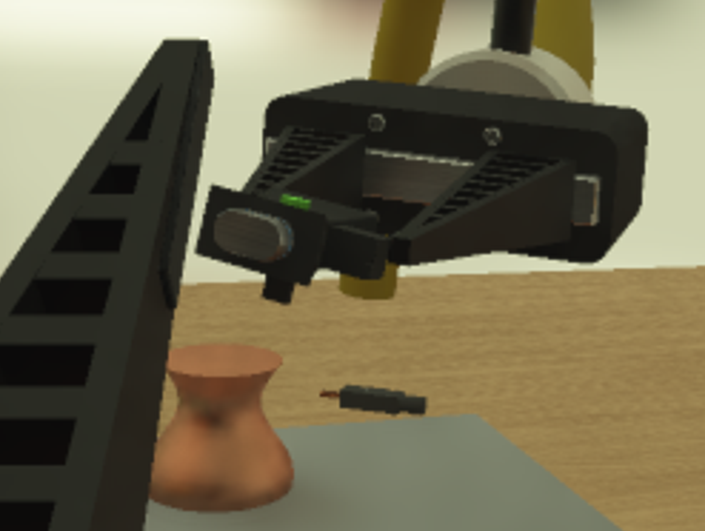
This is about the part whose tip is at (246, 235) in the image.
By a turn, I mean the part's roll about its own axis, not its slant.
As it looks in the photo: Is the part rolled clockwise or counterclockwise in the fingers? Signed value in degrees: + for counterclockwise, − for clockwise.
-7
